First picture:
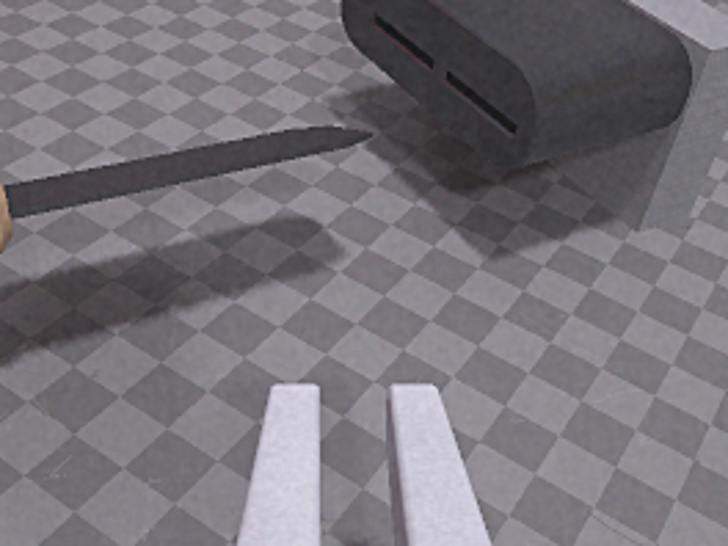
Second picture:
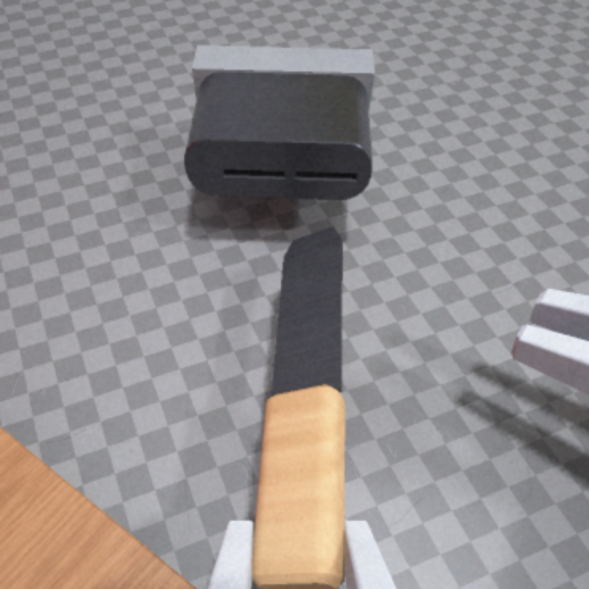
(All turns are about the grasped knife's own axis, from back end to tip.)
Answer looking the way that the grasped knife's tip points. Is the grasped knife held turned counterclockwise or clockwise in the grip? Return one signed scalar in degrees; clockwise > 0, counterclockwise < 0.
-26
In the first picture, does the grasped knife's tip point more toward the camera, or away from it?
Away
